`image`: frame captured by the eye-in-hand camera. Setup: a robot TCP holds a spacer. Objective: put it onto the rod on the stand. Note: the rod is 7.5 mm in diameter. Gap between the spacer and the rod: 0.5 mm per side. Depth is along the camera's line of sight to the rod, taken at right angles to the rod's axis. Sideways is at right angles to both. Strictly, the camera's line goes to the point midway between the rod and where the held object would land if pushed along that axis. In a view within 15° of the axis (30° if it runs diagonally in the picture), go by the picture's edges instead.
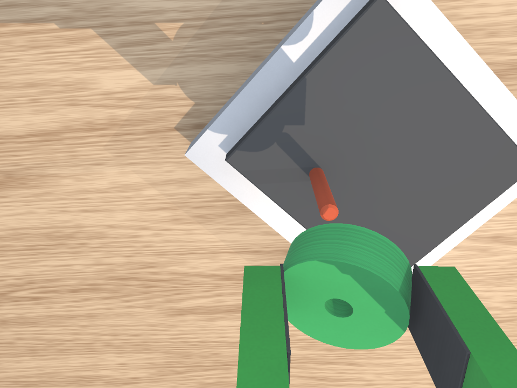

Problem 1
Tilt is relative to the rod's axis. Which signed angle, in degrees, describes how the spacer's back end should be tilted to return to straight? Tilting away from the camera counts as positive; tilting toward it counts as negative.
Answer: -9°

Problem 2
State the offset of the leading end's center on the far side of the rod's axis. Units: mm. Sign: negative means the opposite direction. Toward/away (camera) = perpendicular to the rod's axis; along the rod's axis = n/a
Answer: +0.6

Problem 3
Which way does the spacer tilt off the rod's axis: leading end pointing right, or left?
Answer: right

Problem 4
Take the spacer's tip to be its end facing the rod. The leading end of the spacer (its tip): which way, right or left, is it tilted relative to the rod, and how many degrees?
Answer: Right, 22°
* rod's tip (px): (329, 213)
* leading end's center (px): (347, 269)
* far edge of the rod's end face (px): (331, 219)
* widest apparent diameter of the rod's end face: 13 px
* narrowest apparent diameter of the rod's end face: 12 px
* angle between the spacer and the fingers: 24°
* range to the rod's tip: 17.9 cm
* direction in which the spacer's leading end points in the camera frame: [0.32, -0.60, 0.73]
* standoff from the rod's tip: 39.7 mm
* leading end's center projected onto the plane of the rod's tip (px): (329, 215)
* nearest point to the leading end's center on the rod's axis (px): (347, 267)
